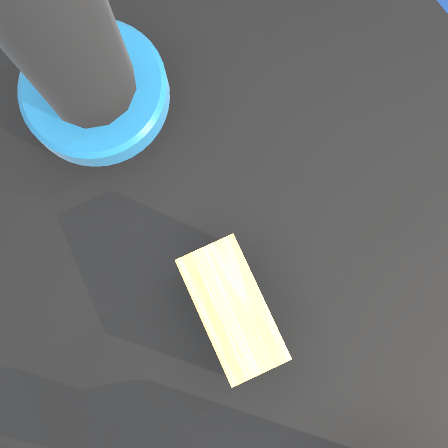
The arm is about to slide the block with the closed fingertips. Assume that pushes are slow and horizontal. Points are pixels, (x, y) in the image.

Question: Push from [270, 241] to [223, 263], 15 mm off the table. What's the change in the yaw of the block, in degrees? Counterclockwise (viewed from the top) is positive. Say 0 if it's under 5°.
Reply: 30
